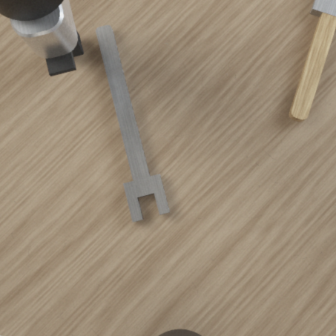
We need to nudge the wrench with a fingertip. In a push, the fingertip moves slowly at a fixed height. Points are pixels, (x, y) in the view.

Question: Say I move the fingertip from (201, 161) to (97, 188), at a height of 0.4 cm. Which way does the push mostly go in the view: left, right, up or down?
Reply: left

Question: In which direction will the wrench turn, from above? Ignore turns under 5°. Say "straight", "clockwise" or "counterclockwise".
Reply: clockwise
